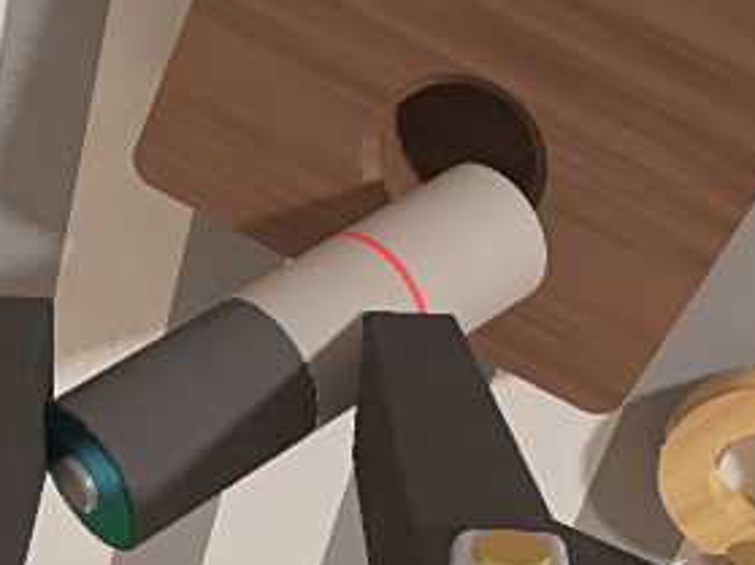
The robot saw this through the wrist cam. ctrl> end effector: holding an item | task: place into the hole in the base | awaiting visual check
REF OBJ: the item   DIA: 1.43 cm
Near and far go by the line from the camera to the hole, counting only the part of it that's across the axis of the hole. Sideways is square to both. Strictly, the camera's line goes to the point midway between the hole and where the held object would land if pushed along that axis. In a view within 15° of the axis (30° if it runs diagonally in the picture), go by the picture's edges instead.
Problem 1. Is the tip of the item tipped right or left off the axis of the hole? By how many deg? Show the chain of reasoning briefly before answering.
Tip at (492, 230)
50 mm back along its center line: (83, 480)
If it were straight, that would be at (366, 495)
The difference has a component of 268.9 px left
At about 12.8 px/mm, that's 268.9 / 12.8 = 21.0 mm
Its back end leans asin(21.0 / 50) = 25° that way, so its tip points right
Answer: right, 25°

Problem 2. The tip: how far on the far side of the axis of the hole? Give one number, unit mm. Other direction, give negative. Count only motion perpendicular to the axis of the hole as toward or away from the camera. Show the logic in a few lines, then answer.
Tip at (492, 230), hole at (452, 164)
Gap along the axis ≈ 5.3 mm
Pushed straight in, it lands at (501, 209)
Its miss has a component of 19.0 px away from the camera
Scale that way ≈ 9.35 px/mm
Offset = 19.0 / 9.35 = 2.0 mm
Answer: 2.0

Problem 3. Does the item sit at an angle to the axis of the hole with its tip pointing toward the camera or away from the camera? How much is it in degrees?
toward, 23°

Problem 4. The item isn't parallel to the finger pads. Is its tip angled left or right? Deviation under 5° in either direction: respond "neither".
right
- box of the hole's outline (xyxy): [374, 87, 533, 237]
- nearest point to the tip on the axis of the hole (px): (441, 183)
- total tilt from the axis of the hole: 33°
